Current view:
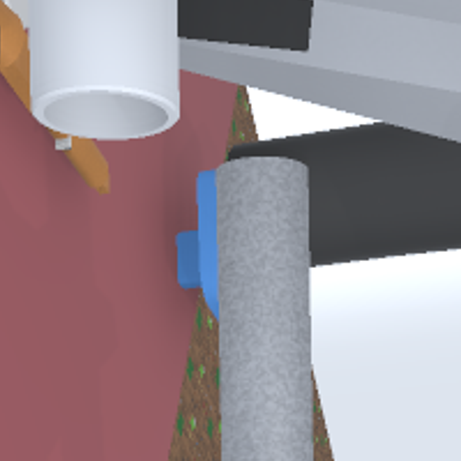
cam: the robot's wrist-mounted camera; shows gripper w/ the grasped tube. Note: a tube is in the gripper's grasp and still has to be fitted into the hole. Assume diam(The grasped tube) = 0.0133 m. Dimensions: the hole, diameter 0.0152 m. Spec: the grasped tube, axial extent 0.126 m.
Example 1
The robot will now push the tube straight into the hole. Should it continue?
No. Move the tube 20.5 mm to the left and 21.8 mm nearer to the camera. Then slide it straight in.
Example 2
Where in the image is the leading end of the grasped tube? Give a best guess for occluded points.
(261, 171)
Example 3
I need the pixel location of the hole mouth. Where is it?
(106, 116)
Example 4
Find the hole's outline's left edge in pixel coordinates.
(44, 116)
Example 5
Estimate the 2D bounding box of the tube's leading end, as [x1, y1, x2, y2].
[216, 156, 307, 184]
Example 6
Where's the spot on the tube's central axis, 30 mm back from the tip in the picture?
(265, 379)
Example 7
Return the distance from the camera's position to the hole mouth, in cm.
14.4 cm
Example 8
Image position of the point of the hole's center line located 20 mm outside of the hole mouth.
(110, 279)
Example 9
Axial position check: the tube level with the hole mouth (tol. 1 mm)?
yes
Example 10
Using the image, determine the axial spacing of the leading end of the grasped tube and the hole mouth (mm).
0.1 mm
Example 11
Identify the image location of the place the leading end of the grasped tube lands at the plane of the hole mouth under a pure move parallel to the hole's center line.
(261, 170)
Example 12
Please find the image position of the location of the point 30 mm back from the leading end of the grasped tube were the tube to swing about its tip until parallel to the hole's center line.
(265, 379)
